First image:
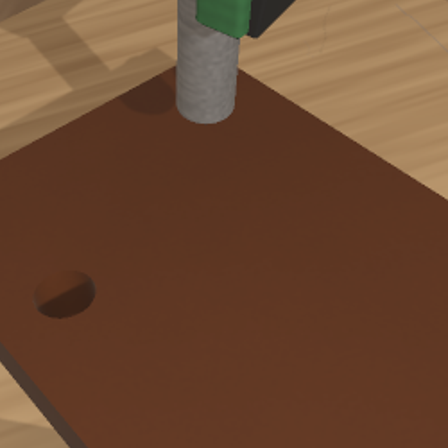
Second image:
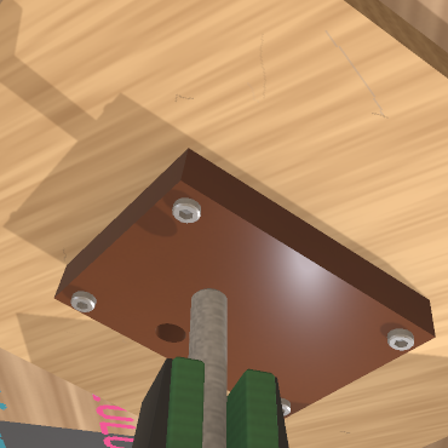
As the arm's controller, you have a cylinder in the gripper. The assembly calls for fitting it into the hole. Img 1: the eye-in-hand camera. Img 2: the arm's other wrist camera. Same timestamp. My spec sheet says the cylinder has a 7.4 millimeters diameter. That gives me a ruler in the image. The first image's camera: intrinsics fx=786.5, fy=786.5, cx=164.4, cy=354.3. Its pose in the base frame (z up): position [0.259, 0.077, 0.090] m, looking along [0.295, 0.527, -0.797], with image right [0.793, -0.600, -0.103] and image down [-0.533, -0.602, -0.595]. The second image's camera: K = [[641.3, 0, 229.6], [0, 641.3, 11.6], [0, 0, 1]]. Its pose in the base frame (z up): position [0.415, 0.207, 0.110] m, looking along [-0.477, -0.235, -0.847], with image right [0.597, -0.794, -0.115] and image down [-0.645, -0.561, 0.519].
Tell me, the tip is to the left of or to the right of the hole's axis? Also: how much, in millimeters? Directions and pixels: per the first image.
right, 21 mm

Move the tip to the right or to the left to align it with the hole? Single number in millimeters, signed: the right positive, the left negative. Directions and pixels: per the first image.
-21

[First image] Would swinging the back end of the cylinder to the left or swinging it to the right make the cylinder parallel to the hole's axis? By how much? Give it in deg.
left, 5°

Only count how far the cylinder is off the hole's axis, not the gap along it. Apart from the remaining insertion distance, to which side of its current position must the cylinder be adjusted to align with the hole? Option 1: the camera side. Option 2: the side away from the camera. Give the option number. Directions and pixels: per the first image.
1

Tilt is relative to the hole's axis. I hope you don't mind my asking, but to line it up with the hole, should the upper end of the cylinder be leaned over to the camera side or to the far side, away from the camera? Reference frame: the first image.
Far side

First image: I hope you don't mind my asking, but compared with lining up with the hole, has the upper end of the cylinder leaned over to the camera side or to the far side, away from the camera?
Camera side
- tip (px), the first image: (205, 107)
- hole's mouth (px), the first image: (64, 293)
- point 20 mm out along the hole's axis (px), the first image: (23, 162)
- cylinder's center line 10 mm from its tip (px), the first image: (208, 39)
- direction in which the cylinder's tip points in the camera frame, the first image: [0.00, 0.53, 0.85]
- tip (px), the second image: (209, 296)
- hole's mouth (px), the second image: (170, 333)
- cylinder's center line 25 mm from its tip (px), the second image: (205, 429)
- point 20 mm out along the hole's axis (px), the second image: (152, 420)
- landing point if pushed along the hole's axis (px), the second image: (214, 264)
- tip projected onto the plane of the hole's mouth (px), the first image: (208, 156)

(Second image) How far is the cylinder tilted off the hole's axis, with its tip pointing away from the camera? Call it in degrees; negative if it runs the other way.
-2
